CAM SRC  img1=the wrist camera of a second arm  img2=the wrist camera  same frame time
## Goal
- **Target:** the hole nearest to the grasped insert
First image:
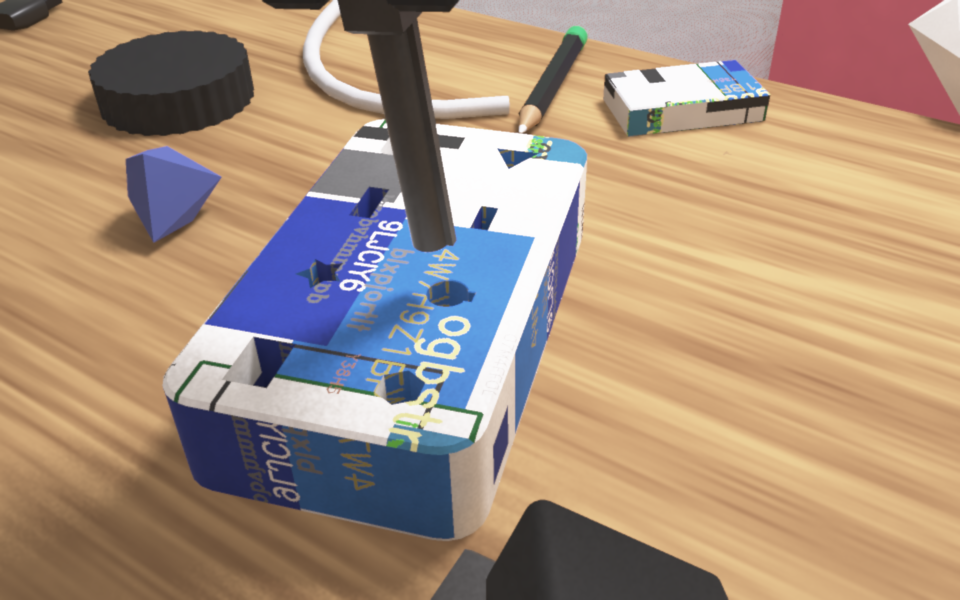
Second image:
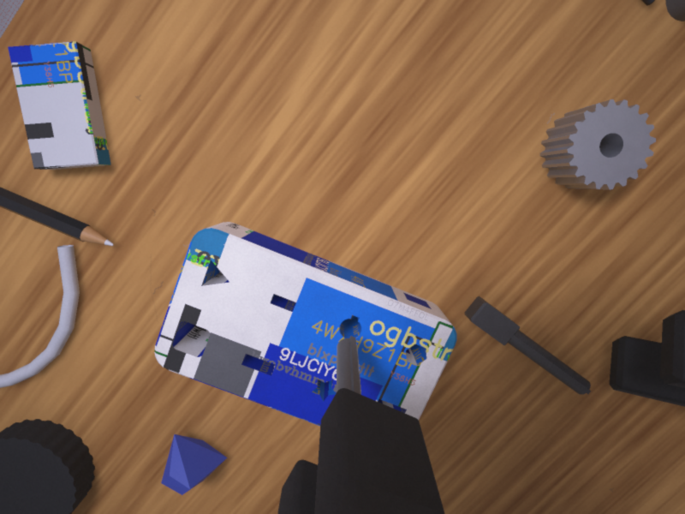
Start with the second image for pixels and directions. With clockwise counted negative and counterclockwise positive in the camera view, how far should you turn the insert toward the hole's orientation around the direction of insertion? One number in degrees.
+4°

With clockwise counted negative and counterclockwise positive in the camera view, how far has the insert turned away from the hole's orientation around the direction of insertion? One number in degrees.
-4°

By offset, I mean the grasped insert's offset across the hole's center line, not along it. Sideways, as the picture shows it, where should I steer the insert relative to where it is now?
Further right

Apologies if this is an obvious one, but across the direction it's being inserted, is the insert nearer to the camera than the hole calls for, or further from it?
further

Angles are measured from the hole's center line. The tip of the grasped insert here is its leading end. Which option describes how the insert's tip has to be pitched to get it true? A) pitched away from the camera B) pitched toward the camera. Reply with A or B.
A

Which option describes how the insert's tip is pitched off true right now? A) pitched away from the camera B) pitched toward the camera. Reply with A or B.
B

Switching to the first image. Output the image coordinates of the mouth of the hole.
(447, 292)

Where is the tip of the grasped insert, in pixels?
(431, 241)

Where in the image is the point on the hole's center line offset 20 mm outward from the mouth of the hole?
(443, 217)

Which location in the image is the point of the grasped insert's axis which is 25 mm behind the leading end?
(411, 139)

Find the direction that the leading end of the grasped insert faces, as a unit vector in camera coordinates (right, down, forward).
[0.13, 0.76, 0.63]

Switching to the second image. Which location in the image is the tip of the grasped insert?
(347, 347)

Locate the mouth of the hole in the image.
(350, 329)

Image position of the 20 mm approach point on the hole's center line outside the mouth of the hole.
(351, 348)

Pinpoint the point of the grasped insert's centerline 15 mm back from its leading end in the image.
(347, 368)

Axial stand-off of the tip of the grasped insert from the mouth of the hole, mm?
13.2 mm

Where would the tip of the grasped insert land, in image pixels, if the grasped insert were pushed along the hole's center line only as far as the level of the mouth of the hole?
(346, 334)

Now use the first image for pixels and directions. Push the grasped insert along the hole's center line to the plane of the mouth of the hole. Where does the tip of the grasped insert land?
(434, 289)
